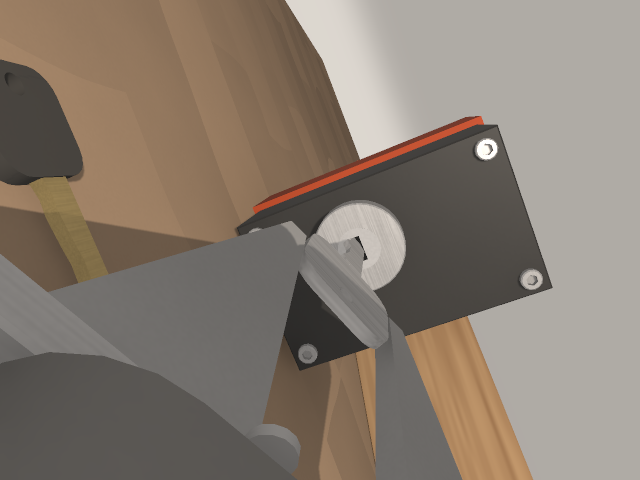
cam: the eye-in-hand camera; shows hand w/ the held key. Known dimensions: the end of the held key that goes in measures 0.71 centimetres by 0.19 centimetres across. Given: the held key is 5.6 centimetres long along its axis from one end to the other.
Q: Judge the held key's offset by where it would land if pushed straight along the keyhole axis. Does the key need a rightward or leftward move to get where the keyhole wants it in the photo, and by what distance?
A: Rightward, 1.3 mm

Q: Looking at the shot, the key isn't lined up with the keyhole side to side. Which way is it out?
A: Left

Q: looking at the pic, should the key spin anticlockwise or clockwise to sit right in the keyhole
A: clockwise

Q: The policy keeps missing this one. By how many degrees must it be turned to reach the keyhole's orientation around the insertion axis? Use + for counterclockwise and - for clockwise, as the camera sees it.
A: -20°

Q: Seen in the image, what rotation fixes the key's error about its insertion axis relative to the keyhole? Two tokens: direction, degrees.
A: clockwise 20

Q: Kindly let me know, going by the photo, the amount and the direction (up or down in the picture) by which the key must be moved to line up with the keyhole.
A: Down, 3.0 mm
